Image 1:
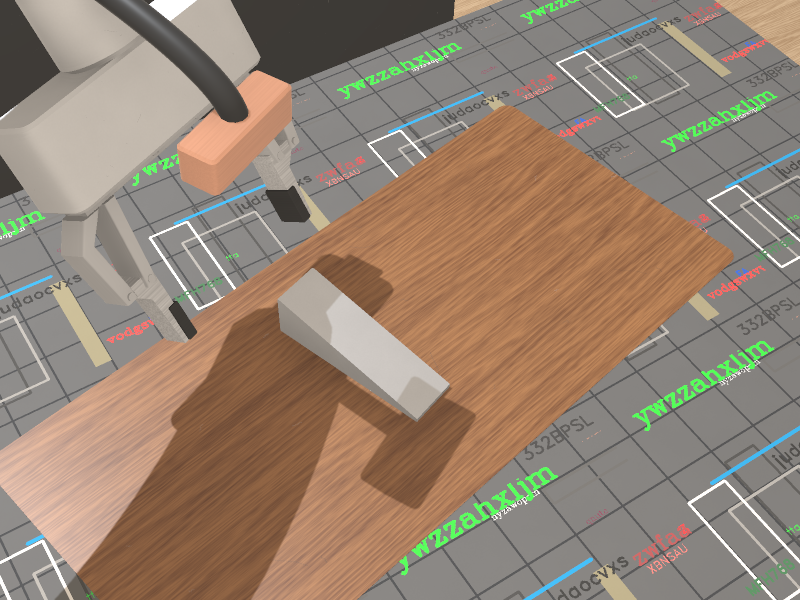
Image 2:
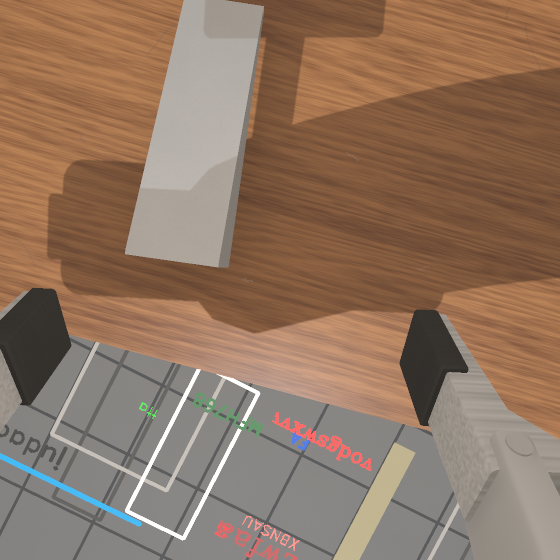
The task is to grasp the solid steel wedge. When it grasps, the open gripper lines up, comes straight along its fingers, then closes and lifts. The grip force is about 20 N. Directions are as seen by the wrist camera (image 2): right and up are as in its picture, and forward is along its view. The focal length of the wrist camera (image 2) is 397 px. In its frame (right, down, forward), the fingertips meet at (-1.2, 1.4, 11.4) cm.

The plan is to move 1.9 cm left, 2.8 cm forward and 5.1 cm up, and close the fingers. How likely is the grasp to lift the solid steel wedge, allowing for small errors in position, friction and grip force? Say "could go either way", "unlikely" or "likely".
likely
